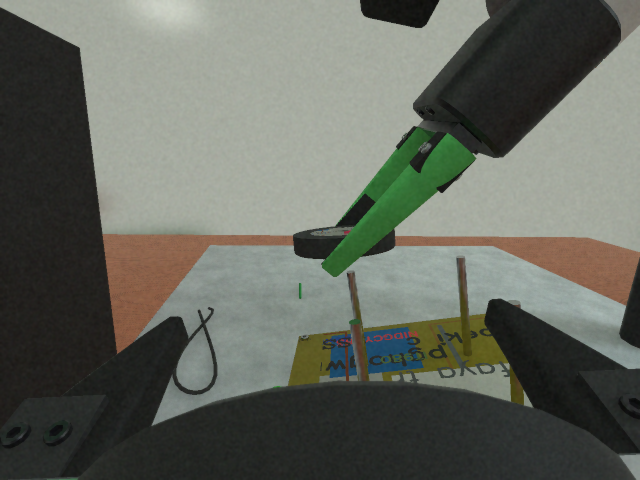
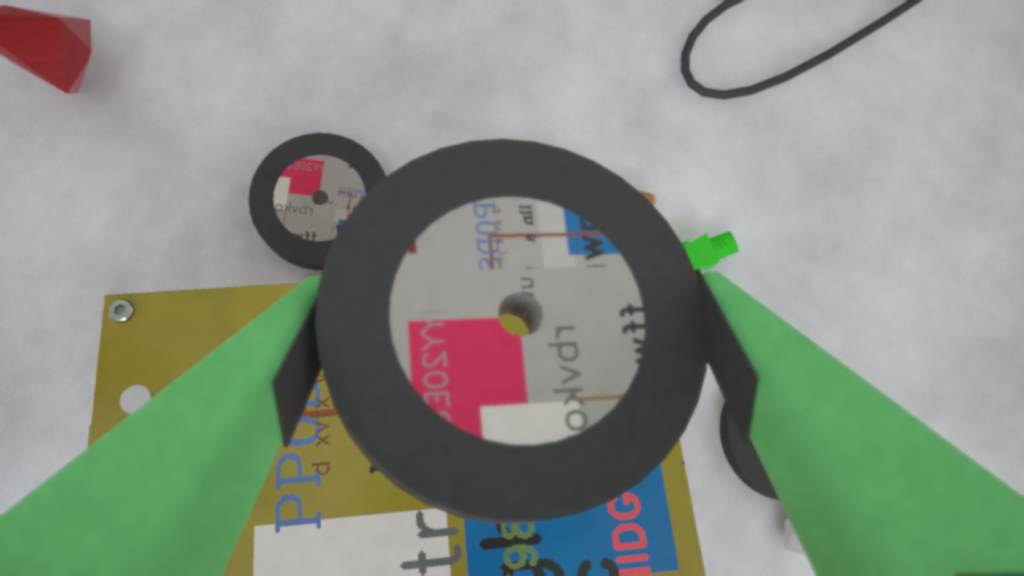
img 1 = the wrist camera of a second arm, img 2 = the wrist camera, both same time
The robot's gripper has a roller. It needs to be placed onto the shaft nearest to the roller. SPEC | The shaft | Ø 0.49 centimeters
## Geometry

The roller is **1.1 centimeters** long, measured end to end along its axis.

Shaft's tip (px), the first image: (350, 271)
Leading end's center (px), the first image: (344, 248)
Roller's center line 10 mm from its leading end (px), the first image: (343, 231)
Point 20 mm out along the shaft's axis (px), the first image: (345, 239)
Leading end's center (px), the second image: (508, 334)
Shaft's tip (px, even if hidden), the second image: (512, 369)
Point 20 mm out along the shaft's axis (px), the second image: (522, 330)
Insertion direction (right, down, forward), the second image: [-0.07, 0.38, 0.92]
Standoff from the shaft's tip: 15 mm
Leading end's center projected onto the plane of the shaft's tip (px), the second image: (502, 362)
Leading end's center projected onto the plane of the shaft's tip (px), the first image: (348, 273)

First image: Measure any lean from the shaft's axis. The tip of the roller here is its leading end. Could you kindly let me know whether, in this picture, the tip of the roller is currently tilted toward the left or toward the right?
The tip is tilted toward the left.

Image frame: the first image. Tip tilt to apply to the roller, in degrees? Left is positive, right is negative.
-4°

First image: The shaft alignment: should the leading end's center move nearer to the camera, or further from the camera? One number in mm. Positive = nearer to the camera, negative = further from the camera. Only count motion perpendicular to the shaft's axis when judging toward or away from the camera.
-2

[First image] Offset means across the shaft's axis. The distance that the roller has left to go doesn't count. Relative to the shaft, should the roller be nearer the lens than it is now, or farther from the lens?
Farther

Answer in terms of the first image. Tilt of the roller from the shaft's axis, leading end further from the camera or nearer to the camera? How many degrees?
Nearer, 5°

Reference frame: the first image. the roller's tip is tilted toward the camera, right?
yes

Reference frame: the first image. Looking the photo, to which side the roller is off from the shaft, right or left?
Left

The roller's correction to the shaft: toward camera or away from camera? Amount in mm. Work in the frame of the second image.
Toward camera, 1 mm.

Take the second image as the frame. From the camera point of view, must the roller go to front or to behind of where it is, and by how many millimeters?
To front, 1 mm
